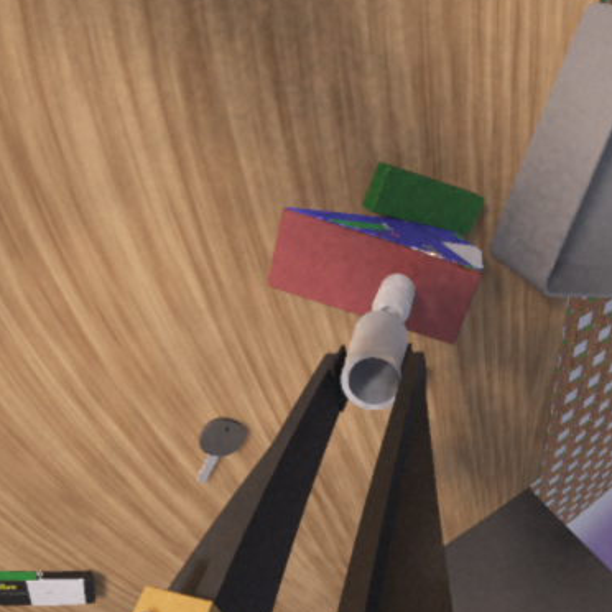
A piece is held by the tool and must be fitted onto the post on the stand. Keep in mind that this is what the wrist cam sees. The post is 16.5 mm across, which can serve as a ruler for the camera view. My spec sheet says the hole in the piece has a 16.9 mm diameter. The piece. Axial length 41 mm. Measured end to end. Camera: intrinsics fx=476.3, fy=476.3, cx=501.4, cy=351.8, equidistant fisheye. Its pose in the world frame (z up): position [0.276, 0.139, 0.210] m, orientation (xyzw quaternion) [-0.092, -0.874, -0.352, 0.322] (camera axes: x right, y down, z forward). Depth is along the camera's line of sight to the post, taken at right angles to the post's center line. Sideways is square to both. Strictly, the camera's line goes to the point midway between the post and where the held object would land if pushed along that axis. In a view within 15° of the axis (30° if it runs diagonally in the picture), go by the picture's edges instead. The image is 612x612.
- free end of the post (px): x=388, y=315
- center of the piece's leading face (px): x=380, y=334
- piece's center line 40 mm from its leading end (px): x=373, y=380
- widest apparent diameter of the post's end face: 30 px
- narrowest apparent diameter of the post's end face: 27 px
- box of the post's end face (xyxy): [373, 301, 403, 328]
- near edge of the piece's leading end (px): x=388, y=311
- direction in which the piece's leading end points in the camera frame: [-0.18, -0.40, 0.90]
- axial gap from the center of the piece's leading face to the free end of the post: 13.7 mm
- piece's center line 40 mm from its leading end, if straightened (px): x=361, y=389
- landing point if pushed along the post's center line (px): x=385, y=320
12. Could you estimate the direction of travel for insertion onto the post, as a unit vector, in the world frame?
[-0.57, 0.25, -0.78]
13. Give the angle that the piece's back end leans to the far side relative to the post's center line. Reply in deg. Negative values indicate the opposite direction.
-6.7
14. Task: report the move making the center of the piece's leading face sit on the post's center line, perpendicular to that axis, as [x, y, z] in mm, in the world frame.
[-1.6, -2.4, 0.4]
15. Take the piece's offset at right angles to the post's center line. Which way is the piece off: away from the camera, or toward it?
away
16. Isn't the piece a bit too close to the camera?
No
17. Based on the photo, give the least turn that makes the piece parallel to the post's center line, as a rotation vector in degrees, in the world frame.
[-3, 6, 4]
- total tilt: 7.8°
